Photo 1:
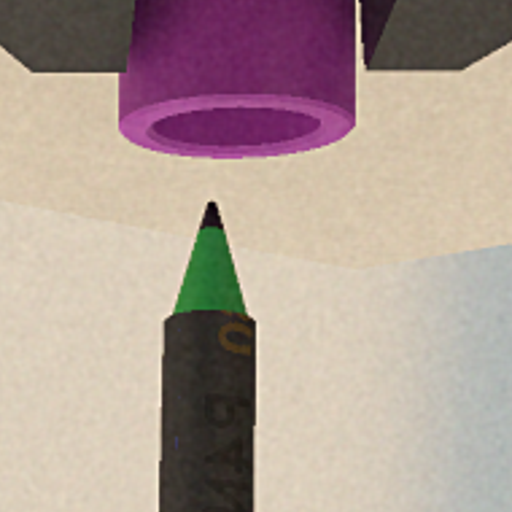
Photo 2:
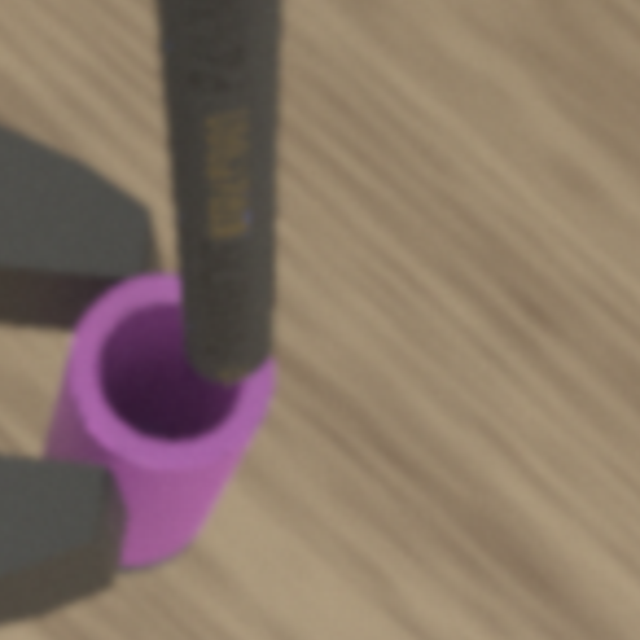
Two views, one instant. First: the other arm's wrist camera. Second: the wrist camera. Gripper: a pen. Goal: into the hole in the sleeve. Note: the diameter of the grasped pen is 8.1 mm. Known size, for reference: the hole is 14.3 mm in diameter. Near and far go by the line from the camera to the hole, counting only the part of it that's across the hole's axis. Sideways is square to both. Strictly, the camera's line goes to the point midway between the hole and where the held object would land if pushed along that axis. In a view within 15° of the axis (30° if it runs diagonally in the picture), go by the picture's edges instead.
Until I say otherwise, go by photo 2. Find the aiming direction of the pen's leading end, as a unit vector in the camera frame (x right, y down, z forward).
[0.17, 0.23, 0.96]
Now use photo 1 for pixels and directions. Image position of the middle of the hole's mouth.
(235,131)
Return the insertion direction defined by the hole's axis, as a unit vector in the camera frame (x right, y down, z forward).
[0.01, -1.00, 0.05]
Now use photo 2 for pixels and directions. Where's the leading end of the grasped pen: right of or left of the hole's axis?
Right
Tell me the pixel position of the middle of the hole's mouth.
(171,369)
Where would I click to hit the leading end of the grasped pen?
(230,376)
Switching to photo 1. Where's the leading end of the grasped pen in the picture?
(212,202)
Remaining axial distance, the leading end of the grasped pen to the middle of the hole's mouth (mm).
5.0 mm
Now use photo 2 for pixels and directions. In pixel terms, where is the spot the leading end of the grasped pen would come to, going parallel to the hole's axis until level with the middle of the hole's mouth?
(222,392)
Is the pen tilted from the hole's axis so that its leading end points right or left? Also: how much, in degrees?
Right, 8°
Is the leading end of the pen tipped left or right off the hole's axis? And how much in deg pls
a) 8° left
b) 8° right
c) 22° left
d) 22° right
b
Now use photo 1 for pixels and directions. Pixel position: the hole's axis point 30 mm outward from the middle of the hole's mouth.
(232,483)
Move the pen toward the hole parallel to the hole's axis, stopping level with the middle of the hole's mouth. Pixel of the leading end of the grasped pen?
(212,146)
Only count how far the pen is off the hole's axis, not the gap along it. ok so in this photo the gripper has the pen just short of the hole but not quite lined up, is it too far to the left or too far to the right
too far to the left
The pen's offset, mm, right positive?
-2.0 mm
